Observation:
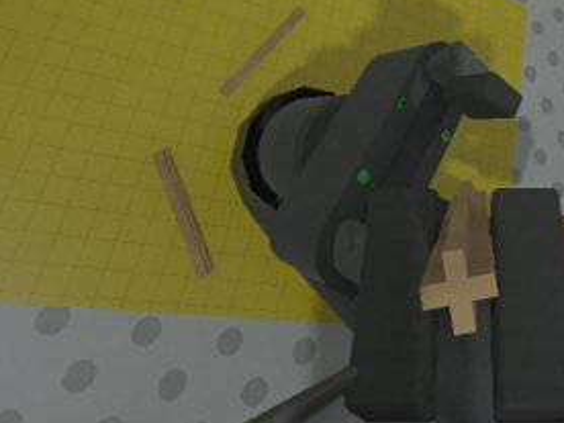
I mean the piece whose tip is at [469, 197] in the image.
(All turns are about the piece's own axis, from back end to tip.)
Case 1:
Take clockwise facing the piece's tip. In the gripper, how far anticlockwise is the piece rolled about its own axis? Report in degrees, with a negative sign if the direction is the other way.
-10
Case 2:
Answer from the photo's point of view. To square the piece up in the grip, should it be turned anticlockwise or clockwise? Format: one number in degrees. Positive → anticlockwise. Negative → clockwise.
-10
